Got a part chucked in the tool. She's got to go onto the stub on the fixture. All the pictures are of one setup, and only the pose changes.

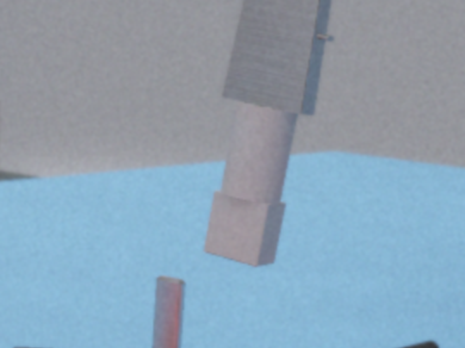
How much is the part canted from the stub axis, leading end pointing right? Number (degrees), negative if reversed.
-6
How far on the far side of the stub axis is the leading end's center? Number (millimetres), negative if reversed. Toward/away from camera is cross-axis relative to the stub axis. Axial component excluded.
1.5
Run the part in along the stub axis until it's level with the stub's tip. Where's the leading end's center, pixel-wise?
[236, 280]
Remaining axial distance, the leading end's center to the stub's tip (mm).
3.9 mm

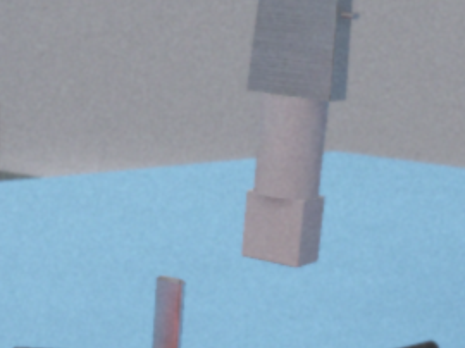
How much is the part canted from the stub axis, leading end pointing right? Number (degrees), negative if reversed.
0
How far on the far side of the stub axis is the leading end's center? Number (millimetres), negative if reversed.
-11.1
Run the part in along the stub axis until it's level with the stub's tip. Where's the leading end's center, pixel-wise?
[275, 299]
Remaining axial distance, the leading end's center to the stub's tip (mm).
6.4 mm

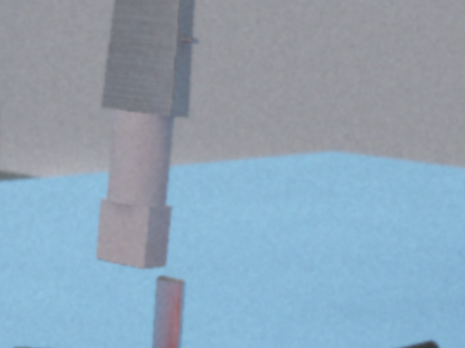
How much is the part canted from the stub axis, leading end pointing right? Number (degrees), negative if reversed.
-2
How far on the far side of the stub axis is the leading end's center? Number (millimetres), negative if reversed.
5.0
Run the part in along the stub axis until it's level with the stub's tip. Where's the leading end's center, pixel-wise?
[130, 269]
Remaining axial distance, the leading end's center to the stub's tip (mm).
1.1 mm

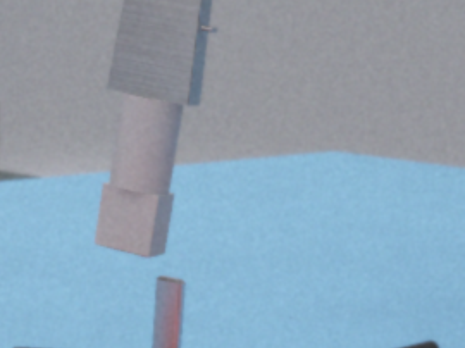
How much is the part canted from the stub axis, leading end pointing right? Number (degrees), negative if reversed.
-6
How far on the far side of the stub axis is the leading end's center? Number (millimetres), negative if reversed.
2.7
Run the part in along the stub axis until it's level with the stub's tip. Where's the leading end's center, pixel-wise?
[128, 271]
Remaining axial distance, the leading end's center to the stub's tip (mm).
3.8 mm

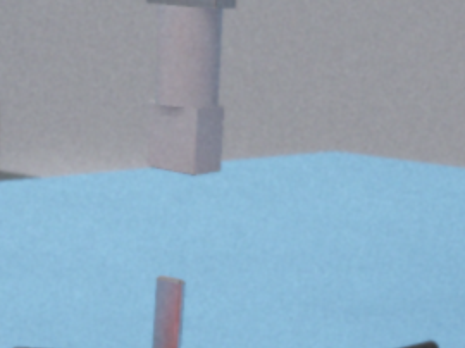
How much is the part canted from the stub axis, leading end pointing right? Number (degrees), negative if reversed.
2
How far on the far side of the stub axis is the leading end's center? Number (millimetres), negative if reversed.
-0.9
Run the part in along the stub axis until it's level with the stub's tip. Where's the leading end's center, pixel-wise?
[176, 279]
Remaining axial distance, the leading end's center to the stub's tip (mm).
17.9 mm

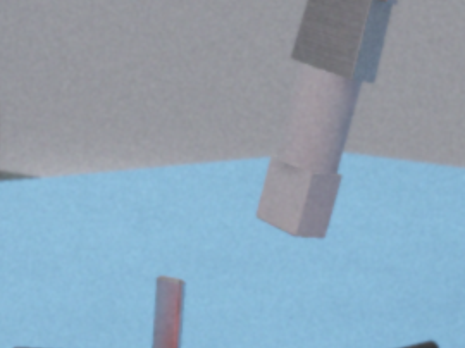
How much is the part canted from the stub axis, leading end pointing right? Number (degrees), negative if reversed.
-9
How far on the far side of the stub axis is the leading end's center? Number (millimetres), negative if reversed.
-4.6
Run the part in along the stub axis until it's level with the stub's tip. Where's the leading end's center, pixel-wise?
[283, 292]
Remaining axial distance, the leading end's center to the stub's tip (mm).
10.4 mm

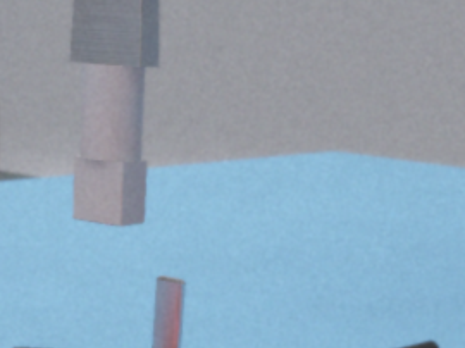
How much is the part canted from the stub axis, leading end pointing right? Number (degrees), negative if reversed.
1
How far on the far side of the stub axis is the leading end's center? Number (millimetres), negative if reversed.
2.4
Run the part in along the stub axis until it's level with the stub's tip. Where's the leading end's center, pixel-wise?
[106, 270]
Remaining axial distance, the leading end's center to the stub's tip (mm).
8.3 mm

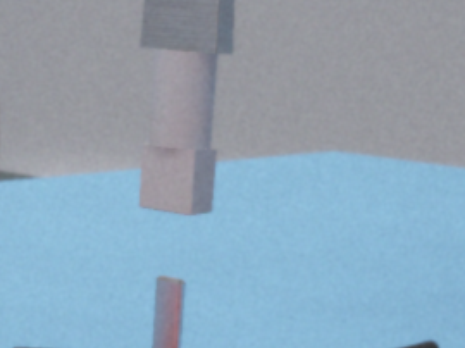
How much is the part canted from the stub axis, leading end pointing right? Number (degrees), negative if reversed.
0
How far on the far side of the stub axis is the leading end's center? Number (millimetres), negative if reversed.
0.0
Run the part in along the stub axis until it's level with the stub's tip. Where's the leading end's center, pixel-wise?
[171, 277]
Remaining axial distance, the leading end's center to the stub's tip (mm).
11.2 mm
